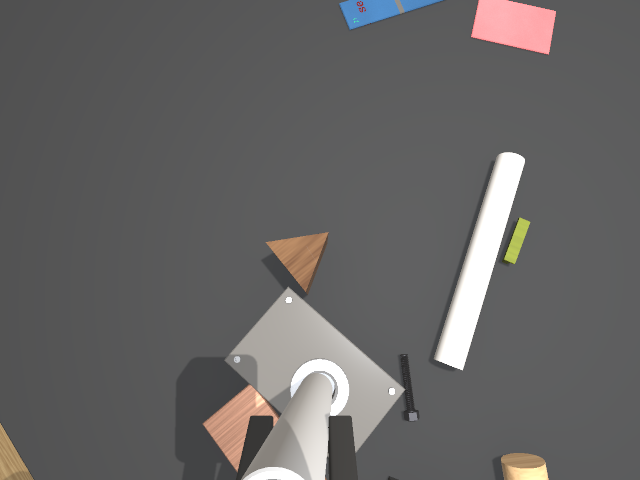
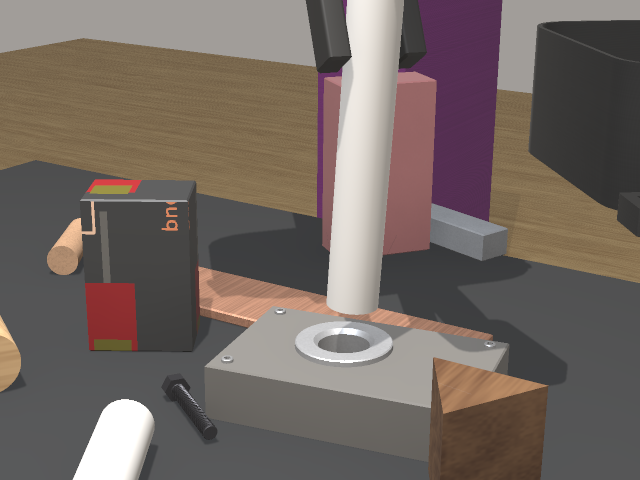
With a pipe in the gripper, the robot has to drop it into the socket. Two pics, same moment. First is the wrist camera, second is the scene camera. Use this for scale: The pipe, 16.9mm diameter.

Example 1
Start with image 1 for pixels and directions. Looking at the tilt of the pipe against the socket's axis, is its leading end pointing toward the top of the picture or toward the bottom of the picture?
down
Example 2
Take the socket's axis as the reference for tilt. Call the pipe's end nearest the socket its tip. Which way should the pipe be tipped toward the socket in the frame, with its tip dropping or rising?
rising
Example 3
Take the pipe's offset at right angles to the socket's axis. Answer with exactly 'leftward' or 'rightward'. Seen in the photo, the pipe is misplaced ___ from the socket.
leftward
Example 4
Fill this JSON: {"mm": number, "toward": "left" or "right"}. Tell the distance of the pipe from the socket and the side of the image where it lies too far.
{"mm": 1.8, "toward": "left"}
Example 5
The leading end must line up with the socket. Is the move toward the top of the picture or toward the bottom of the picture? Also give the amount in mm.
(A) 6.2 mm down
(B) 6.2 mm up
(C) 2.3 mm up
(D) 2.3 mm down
D
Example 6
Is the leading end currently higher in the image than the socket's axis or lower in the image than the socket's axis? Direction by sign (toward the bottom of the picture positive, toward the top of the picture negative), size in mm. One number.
-2.3
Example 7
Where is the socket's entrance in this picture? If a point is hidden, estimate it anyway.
[319, 389]
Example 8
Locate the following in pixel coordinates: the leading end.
[316, 390]
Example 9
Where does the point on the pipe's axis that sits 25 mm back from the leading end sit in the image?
[313, 399]
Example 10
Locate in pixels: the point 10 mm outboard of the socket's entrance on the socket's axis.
[319, 393]
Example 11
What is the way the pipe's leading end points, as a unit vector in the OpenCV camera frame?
[0.05, 0.21, 0.98]
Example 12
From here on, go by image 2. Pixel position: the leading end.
[352, 304]
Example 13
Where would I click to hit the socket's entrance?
[343, 340]
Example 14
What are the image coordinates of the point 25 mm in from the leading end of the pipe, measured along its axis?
[357, 232]
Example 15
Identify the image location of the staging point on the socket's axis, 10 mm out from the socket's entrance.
[344, 312]
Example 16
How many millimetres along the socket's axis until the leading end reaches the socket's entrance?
13.5 mm
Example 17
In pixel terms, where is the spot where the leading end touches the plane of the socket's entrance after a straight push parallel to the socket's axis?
[351, 342]
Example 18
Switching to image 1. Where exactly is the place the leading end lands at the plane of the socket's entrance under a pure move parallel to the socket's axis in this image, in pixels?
[316, 385]
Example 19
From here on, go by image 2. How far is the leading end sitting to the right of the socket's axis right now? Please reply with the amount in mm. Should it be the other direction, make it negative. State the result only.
2.5
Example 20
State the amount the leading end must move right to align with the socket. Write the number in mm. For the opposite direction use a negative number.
-2.5
